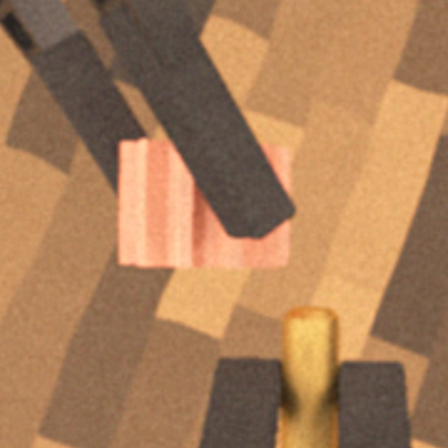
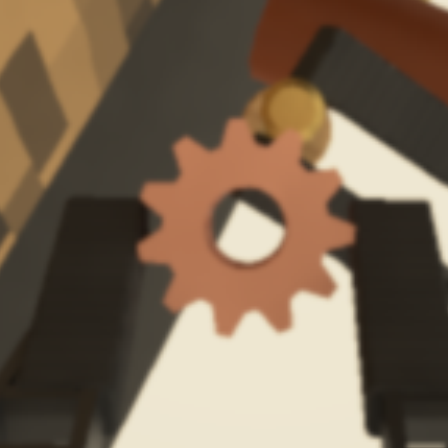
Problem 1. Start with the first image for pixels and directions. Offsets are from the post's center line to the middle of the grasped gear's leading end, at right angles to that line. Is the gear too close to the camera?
Yes.
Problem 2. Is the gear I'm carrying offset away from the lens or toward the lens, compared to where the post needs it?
It's offset toward the lens.
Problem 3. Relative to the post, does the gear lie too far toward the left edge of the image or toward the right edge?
It lies too far toward the left edge.
